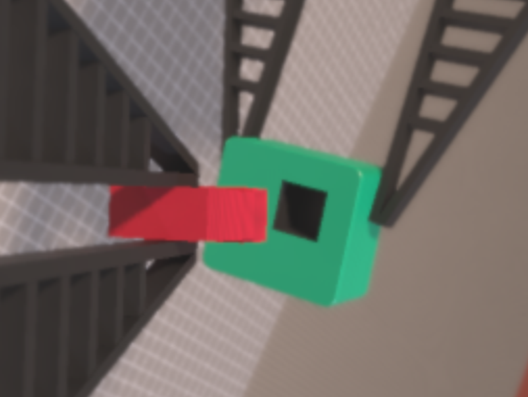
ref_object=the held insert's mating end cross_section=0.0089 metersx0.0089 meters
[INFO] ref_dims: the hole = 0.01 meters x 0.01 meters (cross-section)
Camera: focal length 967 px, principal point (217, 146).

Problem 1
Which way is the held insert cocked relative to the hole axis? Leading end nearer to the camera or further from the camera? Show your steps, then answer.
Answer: Leading end at (243, 214)
30 mm back along its center line: (175, 213)
If it were straight, that would be at (144, 222)
The difference has a component of 29.6 px nearer to the camera
At about 5.7 px/mm, that's 29.6 / 5.7 = 5.2 mm
Its rear end leans asin(5.2 / 30) = 10° that way, so its leading end points further from the camera
=> Further

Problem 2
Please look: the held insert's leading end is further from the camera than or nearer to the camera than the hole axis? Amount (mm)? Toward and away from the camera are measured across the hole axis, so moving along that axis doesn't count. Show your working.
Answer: Leading end at (243, 214), hole at (299, 210)
Gap along the axis ≈ 22.0 mm
Pushed straight in, it lands at (298, 210)
Its miss has a component of 1.5 px further from the camera
Scale that way ≈ 4.68 px/mm
Offset = 1.5 / 4.68 = 0.3 mm
=> Further, 0.3 mm

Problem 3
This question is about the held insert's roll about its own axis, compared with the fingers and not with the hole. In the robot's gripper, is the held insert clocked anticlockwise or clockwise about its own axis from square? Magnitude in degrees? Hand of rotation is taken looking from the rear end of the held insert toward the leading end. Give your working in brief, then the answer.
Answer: Across its leading end, its midline runs from (242, 239) to (243, 190)
Square in the fingers, that would run from (242, 239) to (243, 190)
So it's rolled about 0°
=> 0 degrees

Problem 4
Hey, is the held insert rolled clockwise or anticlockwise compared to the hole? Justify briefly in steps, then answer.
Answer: Across its leading end, its midline runs from (242, 239) to (243, 190)
Matched to the hole, that would run from (237, 238) to (248, 190)
So it's rolled about 12° anticlockwise
=> Anticlockwise
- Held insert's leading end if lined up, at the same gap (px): (244, 215)
